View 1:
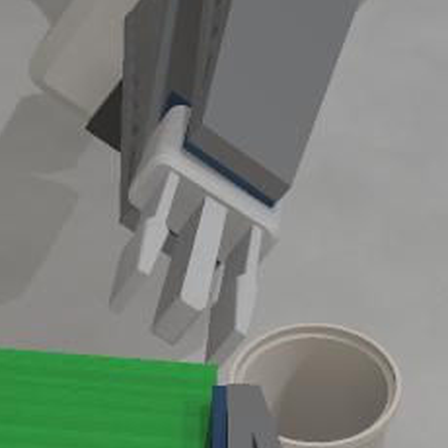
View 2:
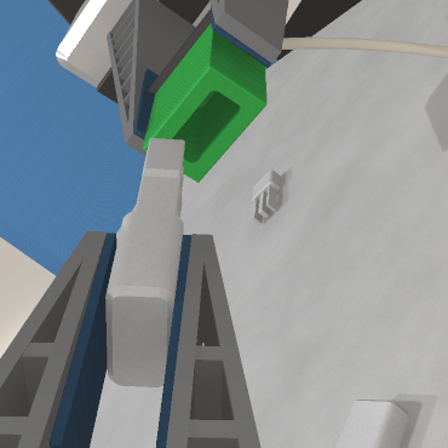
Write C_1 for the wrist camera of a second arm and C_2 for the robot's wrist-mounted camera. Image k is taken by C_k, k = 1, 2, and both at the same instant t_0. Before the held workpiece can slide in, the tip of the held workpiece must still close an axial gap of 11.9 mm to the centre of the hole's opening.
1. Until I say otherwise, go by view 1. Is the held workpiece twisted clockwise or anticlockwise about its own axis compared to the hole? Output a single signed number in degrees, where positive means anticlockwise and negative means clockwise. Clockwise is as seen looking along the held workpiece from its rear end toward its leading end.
32
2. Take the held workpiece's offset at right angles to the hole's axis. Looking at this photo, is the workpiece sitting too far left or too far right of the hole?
It's sitting too far right.
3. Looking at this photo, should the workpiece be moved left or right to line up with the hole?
It should be moved left.
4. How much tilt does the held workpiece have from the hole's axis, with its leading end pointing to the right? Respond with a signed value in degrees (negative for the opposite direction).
-1
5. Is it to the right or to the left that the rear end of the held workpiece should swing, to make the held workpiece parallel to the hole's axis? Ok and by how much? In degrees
left, 1 degree
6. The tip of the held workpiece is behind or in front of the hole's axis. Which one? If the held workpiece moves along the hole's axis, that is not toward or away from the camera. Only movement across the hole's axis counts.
in front
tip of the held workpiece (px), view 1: (176, 322)
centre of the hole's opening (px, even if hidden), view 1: (102, 408)
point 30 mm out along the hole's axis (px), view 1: (145, 261)
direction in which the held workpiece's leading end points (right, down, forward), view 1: [-0.10, 0.46, -0.88]
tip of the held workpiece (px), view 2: (166, 171)
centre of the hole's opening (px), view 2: (203, 127)
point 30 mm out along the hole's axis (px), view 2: (194, 214)
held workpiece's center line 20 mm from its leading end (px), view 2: (156, 237)
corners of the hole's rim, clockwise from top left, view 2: (213, 88), (243, 108), (194, 165), (165, 147)
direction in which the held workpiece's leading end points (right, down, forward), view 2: [-0.02, -0.51, 0.86]
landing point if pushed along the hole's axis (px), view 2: (171, 140)
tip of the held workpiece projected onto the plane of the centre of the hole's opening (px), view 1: (162, 386)
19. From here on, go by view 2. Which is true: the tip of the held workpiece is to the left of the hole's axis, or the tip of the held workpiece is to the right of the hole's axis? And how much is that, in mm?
left, 6.3 mm
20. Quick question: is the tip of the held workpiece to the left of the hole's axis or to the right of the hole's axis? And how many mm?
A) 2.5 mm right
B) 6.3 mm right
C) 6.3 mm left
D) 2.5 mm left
C
